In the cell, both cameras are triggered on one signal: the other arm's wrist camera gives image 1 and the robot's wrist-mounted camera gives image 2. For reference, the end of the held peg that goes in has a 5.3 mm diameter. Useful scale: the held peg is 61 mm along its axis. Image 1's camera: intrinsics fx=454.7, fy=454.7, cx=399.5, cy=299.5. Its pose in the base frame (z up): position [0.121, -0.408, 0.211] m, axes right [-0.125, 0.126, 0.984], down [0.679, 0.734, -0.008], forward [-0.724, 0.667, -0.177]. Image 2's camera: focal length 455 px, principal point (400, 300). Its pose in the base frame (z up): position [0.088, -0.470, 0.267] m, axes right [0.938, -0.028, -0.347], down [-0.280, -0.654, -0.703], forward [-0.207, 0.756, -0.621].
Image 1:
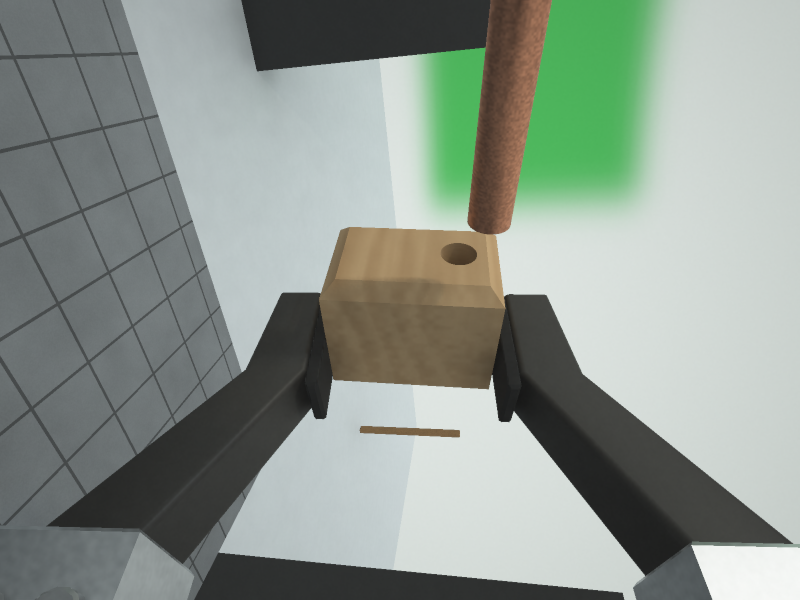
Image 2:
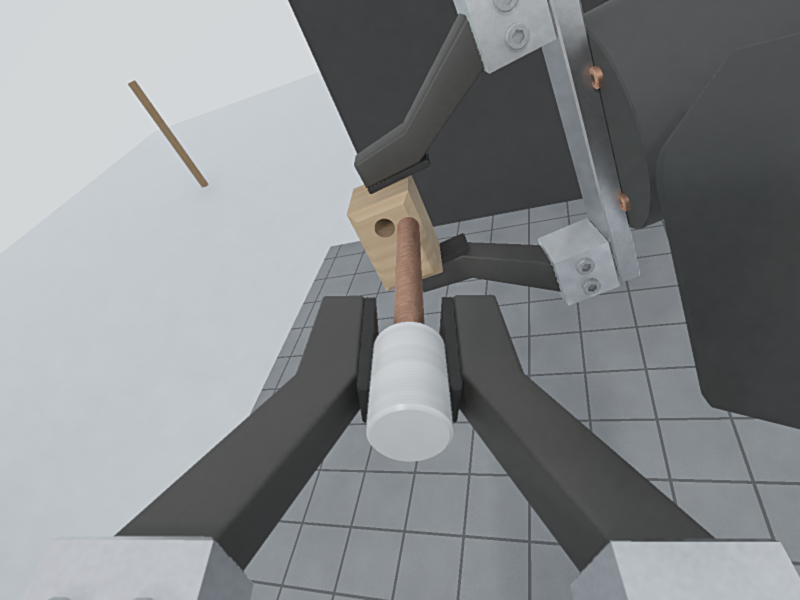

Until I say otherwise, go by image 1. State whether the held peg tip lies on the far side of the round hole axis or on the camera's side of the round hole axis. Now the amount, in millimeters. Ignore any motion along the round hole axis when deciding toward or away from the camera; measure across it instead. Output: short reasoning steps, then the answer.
Image 1: leading end at (488, 222), round hole at (458, 253)
Image 2: leading end at (408, 227), round hole at (384, 228)
Let g be the gap along the axis, d the offset away from image 1's camera, and s the offset to the right in image 1
s ≈ 3.5 mm
In image 1 it looks 4.1 mm out along the axis: 0.8 g + 0.6 d - 0.02 s = 4.1
In image 2 it looks 5.6 mm across the axis (right is positive): -0.92 d - 0.39 s = 5.6
Solving: g = 10.9 mm, d = -7.6 mm
Answer: camera's side, 7.6 mm
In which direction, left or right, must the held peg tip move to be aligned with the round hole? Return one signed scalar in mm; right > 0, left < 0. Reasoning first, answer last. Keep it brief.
Leading end at (488, 222), round hole at (458, 253)
Gap along the axis ≈ 10.9 mm
Pushed straight in, it lands at (479, 288)
Its miss has a component of 24.4 px right
Scale that way ≈ 6.93 px/mm
Offset = 24.4 / 6.93 = 3.5 mm
Answer: -3.5
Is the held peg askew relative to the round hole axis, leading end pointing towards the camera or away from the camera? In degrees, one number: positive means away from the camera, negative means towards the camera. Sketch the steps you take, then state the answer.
If it were straight, the held peg would be seen about 57° from end-on
It's seen about 57° from end-on
Its tail end leans 57 - 57 = 0°
Answer: 0
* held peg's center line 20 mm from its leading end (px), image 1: (515, 39)
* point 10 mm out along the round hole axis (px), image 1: (464, 195)
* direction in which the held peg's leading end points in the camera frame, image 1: [0.01, 0.73, 0.68]
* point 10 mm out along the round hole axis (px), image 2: (383, 245)
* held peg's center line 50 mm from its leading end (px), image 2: (409, 375)
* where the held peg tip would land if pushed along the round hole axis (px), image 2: (408, 208)
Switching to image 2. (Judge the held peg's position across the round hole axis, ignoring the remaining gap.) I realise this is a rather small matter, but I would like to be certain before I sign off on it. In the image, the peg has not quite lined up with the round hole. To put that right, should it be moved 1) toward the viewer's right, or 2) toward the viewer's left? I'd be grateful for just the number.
2
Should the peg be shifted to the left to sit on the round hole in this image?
Yes
